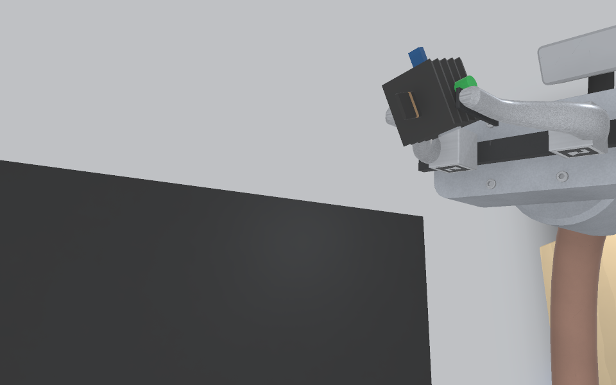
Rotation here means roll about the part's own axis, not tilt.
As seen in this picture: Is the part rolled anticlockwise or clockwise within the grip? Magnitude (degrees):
Anticlockwise, 11 deg

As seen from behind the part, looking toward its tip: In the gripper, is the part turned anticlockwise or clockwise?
Clockwise

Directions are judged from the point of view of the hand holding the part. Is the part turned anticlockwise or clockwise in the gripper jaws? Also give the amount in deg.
Clockwise, 11 deg

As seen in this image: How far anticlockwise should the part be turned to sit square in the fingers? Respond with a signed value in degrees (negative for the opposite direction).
-11
